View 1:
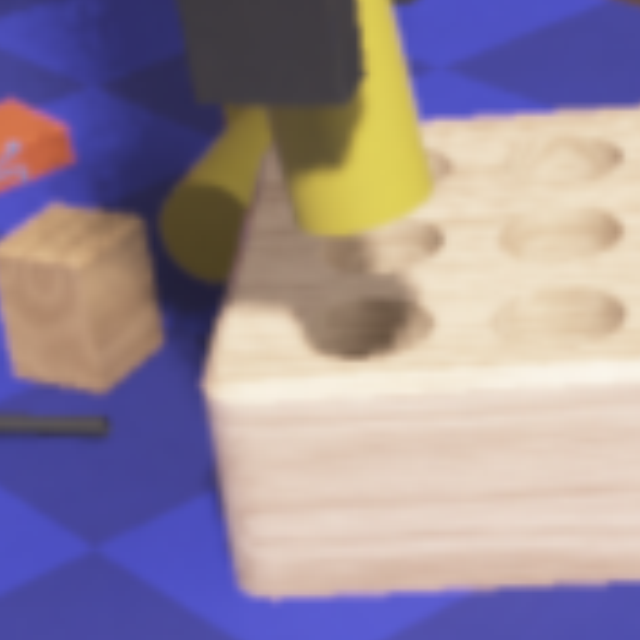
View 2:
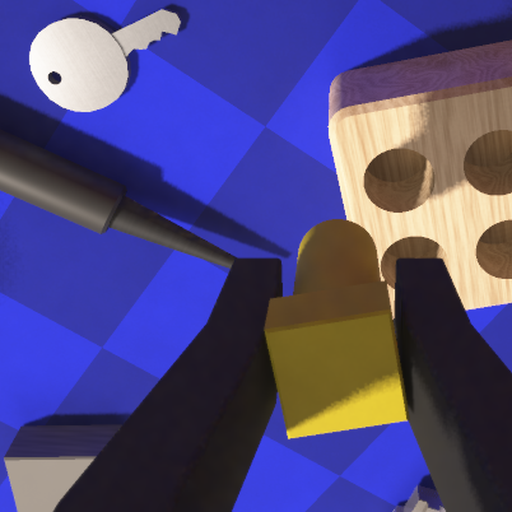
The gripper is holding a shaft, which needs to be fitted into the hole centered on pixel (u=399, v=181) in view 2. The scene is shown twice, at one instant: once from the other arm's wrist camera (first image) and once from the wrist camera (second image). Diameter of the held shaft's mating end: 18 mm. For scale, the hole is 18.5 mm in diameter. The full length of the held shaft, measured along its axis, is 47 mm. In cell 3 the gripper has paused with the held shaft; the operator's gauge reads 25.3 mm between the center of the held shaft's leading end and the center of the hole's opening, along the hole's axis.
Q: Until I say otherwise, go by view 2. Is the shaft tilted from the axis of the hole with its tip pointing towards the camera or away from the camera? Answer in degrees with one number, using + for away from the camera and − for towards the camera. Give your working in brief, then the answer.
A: If it were straight, the shaft would be seen about 32° from end-on
It's seen about 24° from end-on
Its back end leans 32 - 24 = 8° towards the camera, so its tip points away from the camera
Answer: 8

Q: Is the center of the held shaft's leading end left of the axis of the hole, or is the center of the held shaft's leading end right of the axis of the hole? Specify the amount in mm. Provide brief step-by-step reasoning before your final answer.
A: Tip at (337, 256), hole at (399, 181)
Gap along the axis ≈ 25.3 mm
Pushed straight in, it lands at (337, 203)
Its miss has a component of 63.1 px left
Scale that way ≈ 3.85 px/mm
Offset = 63.1 / 3.85 = 16.4 mm
Answer: left, 16.4 mm

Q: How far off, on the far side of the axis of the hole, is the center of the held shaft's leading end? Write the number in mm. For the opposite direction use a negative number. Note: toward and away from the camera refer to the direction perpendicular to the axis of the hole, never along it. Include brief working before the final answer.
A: View 2: tip at (337, 256), hole at (399, 181)
View 1: tip at (364, 203), hole at (368, 328)
Let g be the gap along the axis, d the offset away from view 2's camera, and s the offset to the right in view 2
s ≈ -16.4 mm
In view 2 it looks 14.4 mm out along the axis: 0.44 g + 0.89 d + 0.09 s = 14.4
In view 1 it looks 15.2 mm out along the axis: 0.9 g - 0.1 d + 0.43 s = 15.2
Solving: g = 25.3 mm, d = 5.3 mm
Answer: 5.3

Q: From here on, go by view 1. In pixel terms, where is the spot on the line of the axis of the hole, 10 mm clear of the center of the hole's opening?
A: (360, 260)

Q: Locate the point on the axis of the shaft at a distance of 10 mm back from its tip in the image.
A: (344, 126)

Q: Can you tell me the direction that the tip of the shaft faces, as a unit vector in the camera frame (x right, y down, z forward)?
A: [0.22, 0.79, 0.57]

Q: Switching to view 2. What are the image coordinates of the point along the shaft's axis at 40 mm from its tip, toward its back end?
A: (338, 352)

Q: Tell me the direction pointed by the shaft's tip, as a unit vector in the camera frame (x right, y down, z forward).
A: [0.00, -0.24, 0.97]

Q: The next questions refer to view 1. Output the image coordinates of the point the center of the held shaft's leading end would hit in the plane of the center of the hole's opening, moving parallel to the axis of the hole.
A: (385, 386)

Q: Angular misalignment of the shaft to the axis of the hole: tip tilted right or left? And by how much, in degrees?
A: right, 8°

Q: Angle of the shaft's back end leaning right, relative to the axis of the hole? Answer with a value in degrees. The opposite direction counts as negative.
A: -8
